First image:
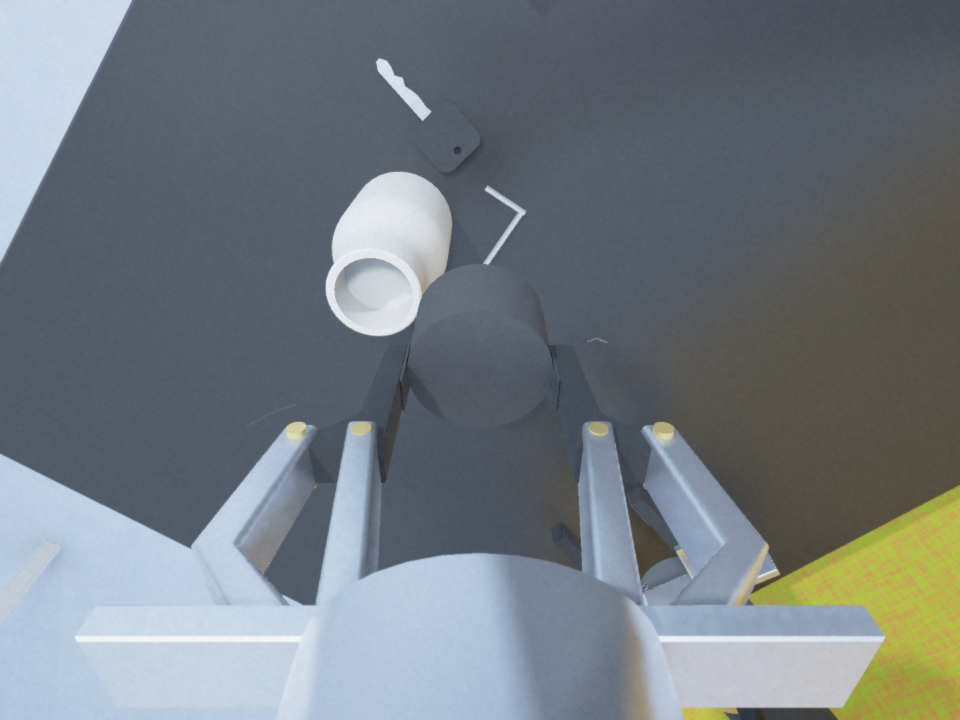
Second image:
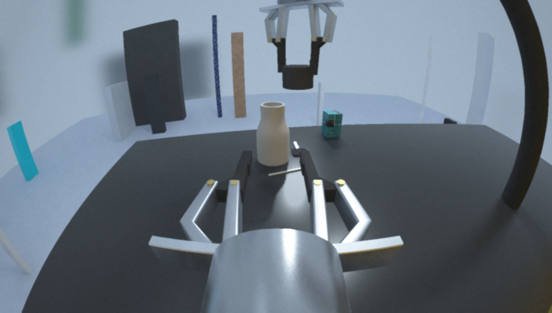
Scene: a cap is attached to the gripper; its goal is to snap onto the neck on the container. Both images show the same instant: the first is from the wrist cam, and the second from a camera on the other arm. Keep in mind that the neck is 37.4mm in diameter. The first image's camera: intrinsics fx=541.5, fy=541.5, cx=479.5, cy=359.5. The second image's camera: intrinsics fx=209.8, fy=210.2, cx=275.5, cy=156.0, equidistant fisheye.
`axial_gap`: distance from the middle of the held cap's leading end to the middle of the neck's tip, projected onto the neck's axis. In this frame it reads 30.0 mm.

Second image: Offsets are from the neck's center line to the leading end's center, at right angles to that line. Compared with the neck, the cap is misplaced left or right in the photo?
Right
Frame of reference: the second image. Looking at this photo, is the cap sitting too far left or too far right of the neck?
It's sitting too far right.
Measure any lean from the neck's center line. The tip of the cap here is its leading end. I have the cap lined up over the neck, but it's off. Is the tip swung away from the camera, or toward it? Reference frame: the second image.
Away from the camera.
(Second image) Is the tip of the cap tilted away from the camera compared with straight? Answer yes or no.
yes
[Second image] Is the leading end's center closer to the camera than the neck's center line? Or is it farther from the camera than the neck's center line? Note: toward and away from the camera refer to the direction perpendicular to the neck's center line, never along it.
Closer
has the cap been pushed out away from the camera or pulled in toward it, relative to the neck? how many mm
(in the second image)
pulled in toward the camera, 20.2 mm
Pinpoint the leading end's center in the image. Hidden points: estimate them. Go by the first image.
(480, 321)
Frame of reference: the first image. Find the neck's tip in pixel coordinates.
(373, 295)
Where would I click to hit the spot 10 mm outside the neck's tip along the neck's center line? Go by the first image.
(369, 306)
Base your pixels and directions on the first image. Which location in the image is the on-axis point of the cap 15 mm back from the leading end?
(480, 346)
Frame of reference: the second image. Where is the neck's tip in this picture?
(272, 104)
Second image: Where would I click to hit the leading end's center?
(298, 86)
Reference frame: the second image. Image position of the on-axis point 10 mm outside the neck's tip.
(272, 97)
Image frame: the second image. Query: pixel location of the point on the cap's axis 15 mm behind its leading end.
(297, 76)
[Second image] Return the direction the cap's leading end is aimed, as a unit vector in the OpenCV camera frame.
[0.05, 0.86, 0.51]
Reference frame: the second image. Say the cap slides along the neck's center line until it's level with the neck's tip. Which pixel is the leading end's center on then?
(297, 107)
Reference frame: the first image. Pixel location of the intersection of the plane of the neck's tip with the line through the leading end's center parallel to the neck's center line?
(480, 285)
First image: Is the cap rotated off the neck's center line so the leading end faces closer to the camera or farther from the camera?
Closer
